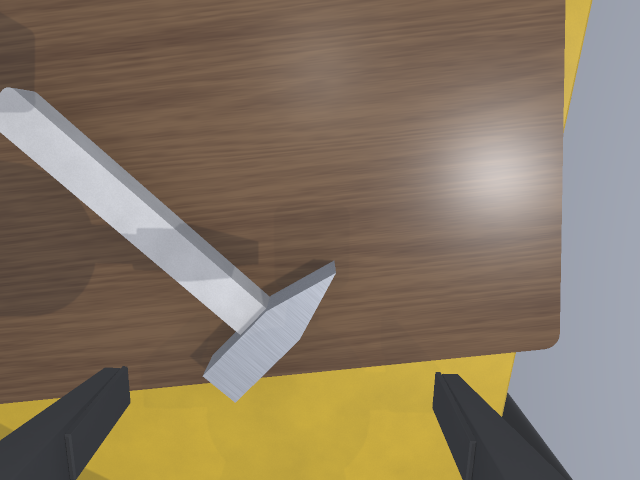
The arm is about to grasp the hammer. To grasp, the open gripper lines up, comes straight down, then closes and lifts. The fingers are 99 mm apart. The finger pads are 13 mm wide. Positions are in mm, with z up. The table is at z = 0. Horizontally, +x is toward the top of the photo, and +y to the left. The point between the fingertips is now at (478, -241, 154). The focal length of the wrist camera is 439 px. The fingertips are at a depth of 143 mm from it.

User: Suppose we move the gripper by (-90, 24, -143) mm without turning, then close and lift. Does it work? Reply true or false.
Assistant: false

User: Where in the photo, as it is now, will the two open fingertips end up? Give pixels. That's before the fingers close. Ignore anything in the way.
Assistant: (194, 387) and (337, 390)

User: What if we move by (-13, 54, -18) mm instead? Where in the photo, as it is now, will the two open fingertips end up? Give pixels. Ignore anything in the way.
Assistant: (6, 390) and (273, 394)

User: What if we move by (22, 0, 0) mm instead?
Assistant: (122, 322) and (437, 328)

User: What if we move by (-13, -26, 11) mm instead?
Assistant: (203, 442) and (524, 448)

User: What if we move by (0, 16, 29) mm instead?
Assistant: (22, 446) and (402, 452)

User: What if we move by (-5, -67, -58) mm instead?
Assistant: (330, 325) and (546, 329)

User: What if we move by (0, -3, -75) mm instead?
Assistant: (198, 301) and (400, 305)

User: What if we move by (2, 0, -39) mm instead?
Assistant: (168, 328) and (409, 332)

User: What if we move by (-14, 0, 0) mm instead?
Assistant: (133, 421) and (431, 426)
